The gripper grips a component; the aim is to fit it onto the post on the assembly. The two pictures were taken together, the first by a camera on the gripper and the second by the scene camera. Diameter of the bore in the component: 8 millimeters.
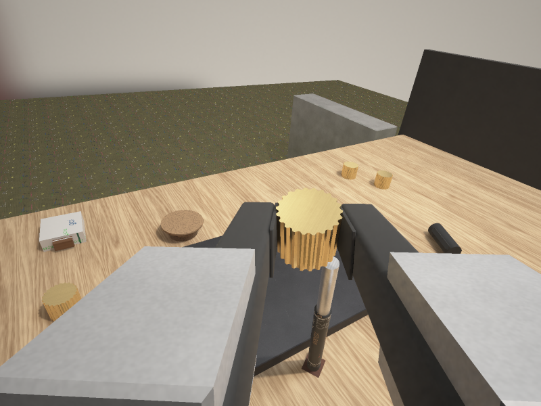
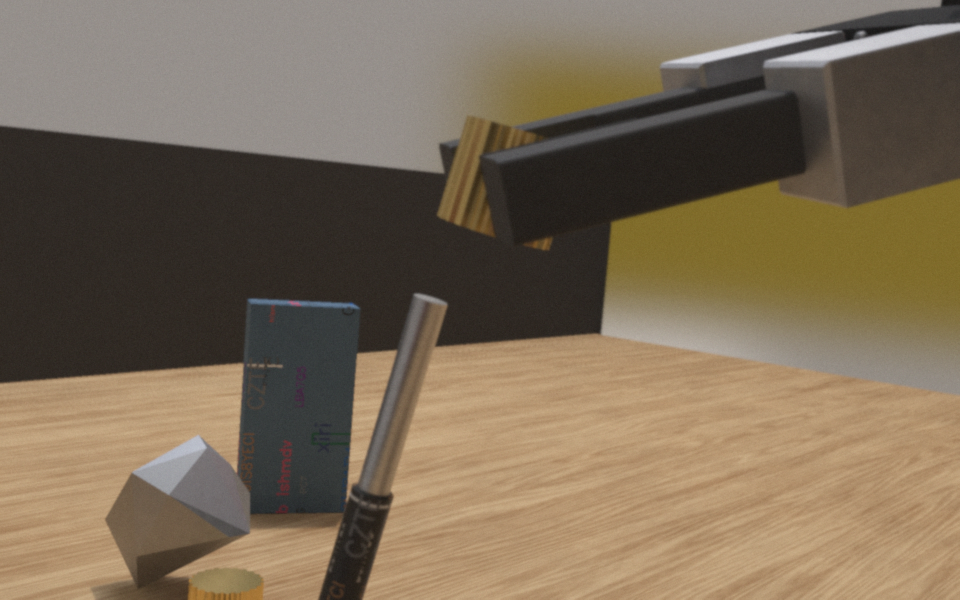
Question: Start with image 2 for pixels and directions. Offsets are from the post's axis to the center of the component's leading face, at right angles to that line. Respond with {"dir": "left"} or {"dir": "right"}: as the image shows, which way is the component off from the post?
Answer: {"dir": "right"}
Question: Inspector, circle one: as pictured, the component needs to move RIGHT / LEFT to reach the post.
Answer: Left
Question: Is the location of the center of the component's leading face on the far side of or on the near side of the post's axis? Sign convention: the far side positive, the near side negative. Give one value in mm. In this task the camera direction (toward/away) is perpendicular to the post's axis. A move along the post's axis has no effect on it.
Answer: -10.6
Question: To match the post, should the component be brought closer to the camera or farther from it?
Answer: Farther
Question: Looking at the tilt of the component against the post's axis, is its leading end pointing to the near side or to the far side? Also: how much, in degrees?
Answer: 0 degrees
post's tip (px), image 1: (331, 262)
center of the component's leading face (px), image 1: (306, 246)
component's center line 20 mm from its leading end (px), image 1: (308, 212)
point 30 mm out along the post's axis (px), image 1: (338, 218)
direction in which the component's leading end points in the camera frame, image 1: [0.02, 0.72, 0.70]
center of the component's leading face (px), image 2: (493, 232)
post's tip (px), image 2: (430, 299)
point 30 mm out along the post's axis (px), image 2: (470, 168)
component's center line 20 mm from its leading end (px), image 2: (521, 139)
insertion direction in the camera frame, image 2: [-0.29, 0.95, 0.13]
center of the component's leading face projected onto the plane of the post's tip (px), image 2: (466, 317)
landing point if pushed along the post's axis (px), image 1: (304, 272)
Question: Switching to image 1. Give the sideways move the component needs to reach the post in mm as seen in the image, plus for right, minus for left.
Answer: +11.5 mm
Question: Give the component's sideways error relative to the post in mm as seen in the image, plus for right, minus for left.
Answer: -11.5 mm
